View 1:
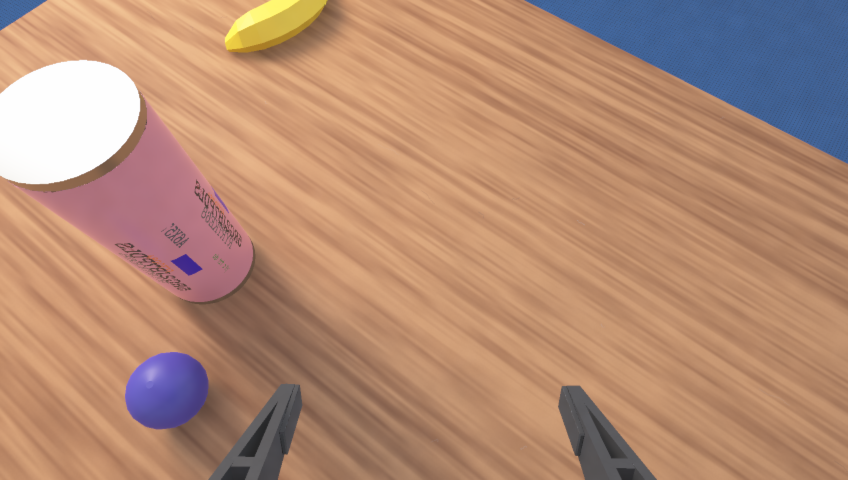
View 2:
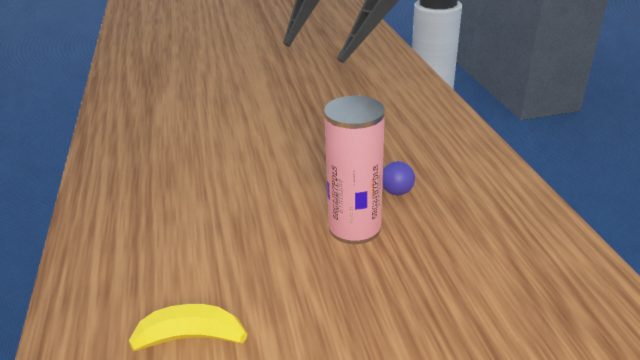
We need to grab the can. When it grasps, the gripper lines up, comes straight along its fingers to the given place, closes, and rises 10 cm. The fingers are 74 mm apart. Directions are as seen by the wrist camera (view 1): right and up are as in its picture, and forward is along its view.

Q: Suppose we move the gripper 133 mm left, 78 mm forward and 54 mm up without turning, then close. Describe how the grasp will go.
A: It's held firmly, and lifts cleanly.
